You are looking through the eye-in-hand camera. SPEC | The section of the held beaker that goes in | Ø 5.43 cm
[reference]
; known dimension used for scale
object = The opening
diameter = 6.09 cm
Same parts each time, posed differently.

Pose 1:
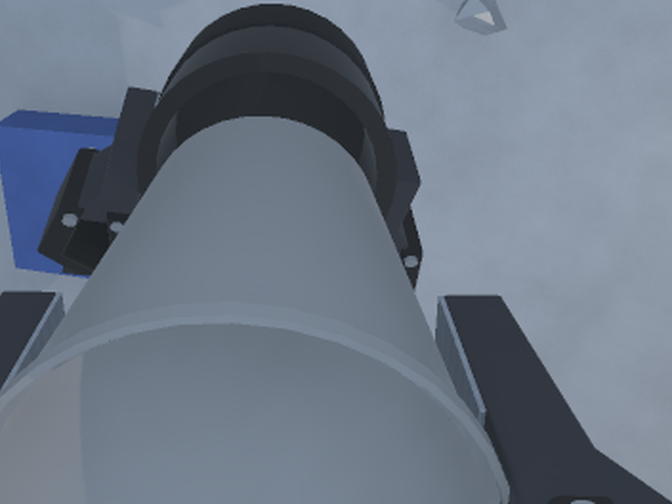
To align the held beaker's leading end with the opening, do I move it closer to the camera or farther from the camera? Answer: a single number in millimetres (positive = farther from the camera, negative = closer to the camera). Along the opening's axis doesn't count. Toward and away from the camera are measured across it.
0.0
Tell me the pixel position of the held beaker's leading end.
x=261, y=221
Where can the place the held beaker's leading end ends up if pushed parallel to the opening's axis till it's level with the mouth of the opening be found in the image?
x=265, y=176

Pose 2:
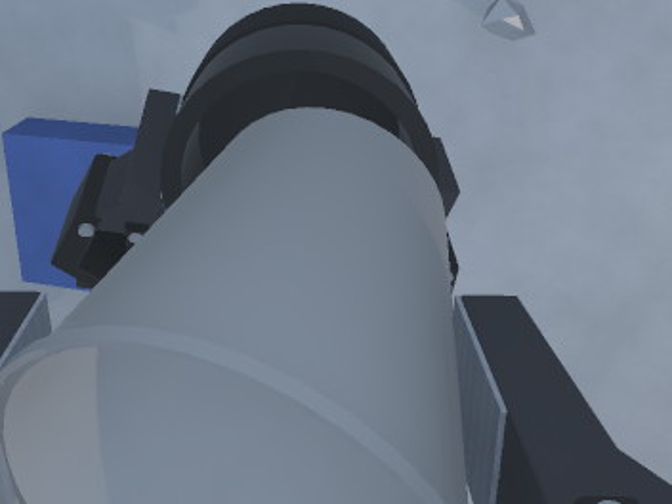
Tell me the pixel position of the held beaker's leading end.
x=324, y=212
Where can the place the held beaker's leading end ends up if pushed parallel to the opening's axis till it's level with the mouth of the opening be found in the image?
x=321, y=184

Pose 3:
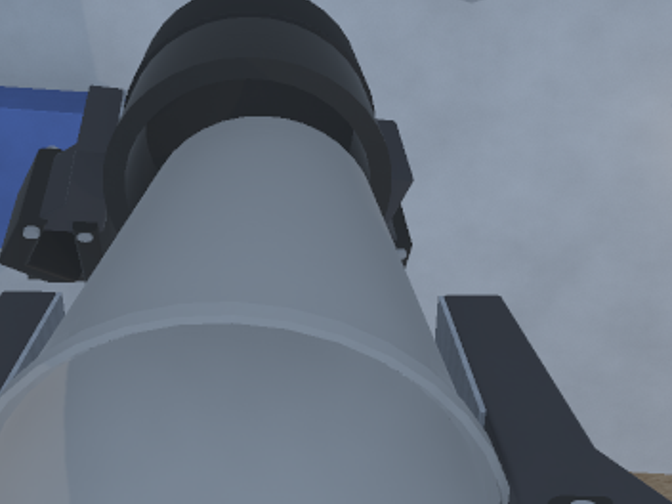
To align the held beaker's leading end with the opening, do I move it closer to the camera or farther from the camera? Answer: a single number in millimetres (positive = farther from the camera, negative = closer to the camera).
-3.5
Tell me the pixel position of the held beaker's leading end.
x=261, y=221
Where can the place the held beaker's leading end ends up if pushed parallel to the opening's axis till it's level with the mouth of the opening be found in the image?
x=261, y=201
